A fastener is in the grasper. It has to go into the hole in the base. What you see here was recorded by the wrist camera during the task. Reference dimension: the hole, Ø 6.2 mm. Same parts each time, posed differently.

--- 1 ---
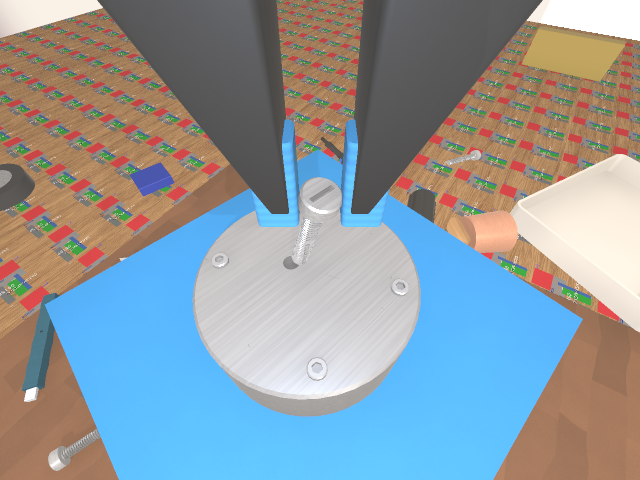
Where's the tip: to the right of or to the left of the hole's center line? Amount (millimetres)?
right, 3.2 mm

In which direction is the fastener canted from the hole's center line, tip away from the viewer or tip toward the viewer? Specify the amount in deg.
away, 12°

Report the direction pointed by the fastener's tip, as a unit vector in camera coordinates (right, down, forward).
[-0.20, 0.45, 0.87]

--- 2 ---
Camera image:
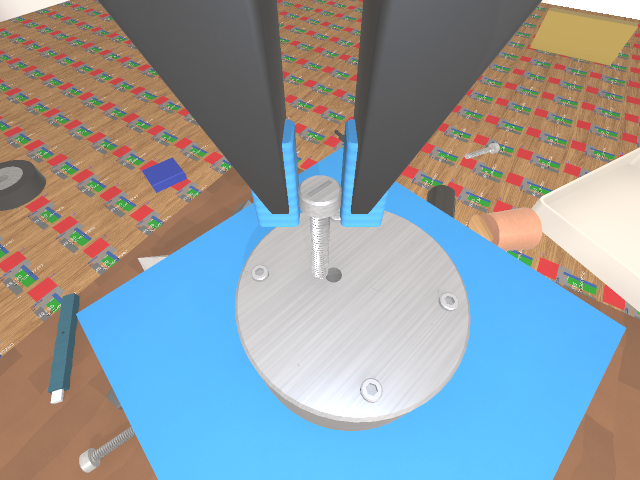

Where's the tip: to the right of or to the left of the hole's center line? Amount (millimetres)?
left, 4.9 mm

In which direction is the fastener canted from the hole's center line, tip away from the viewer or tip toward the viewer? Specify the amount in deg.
toward, 2°

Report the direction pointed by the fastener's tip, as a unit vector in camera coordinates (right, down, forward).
[0.00, 0.62, 0.79]

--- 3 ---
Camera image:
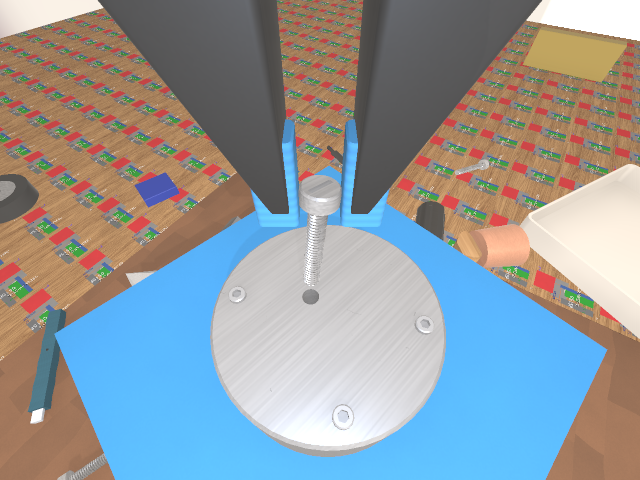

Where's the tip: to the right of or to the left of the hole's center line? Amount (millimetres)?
right, 0.4 mm

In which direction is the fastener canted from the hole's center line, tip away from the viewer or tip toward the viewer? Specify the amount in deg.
toward, 5°

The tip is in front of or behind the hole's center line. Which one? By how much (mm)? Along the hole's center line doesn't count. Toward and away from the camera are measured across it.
behind, 3.2 mm

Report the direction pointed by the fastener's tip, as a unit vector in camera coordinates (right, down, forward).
[-0.08, 0.69, 0.72]

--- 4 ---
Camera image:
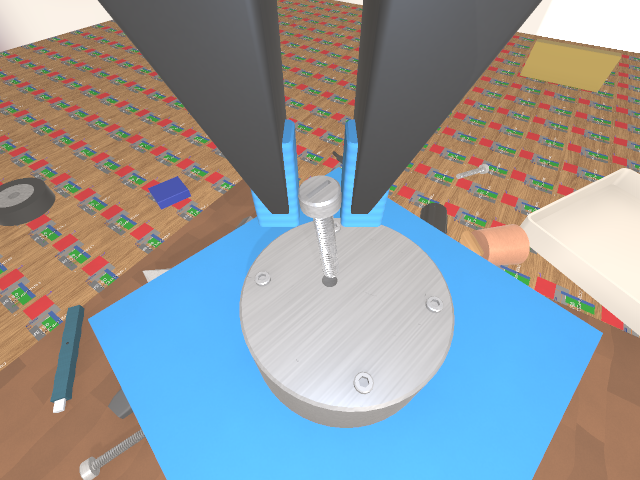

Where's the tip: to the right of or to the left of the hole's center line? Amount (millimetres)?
right, 0.4 mm

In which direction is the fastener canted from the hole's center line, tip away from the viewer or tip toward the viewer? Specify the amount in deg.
away, 3°

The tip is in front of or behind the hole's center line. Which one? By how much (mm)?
in front, 3.6 mm

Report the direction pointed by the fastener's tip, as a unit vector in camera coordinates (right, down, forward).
[0.11, 0.60, 0.79]

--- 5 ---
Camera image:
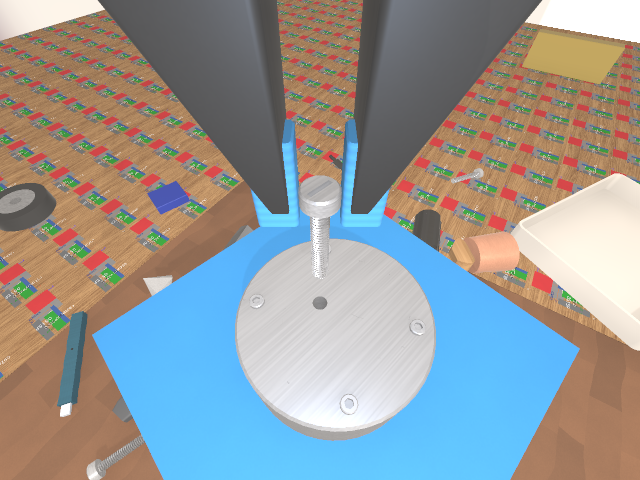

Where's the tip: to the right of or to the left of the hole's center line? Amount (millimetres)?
0.0 mm

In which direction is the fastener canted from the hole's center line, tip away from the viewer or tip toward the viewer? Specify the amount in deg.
0°

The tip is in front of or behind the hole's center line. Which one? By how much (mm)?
0.0 mm

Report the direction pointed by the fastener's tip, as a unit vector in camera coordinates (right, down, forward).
[0.00, 0.62, 0.79]
